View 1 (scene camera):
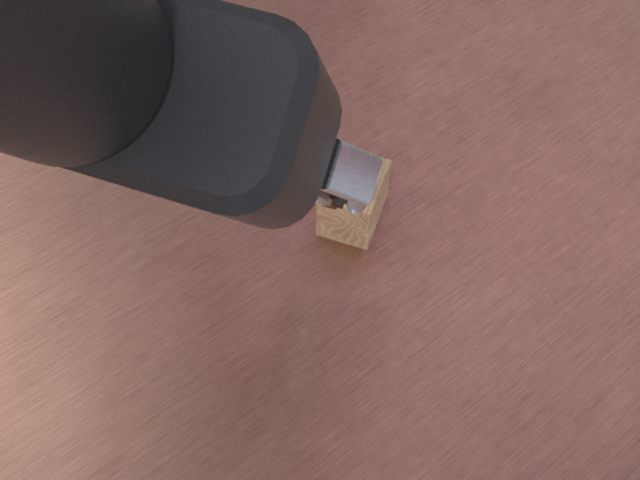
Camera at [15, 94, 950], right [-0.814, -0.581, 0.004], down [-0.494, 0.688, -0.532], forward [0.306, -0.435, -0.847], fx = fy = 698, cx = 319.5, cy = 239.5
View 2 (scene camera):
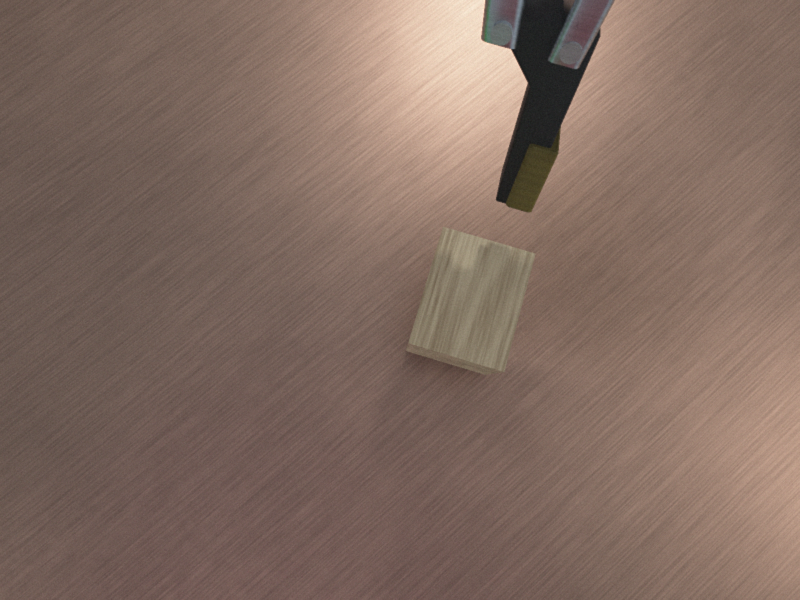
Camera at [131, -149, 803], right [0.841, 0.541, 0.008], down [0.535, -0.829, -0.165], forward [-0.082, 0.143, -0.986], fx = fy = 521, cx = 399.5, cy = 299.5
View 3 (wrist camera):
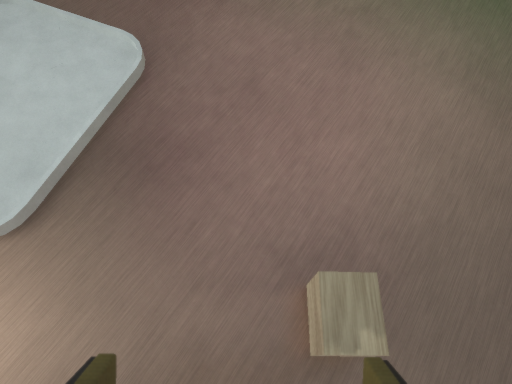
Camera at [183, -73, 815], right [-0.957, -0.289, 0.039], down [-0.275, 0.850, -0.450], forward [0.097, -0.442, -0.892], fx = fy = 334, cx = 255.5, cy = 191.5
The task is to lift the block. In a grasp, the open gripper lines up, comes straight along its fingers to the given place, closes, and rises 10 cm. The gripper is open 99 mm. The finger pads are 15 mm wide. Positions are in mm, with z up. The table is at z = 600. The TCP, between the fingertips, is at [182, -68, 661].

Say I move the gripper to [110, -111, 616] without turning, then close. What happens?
It's held firmly, and lifts cleanly.

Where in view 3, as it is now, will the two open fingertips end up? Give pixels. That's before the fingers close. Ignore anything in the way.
[298, 329] and [473, 332]

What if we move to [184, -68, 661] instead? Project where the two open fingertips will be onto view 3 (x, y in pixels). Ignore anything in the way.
[112, 373] and [357, 376]

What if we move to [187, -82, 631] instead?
[141, 338] and [338, 340]
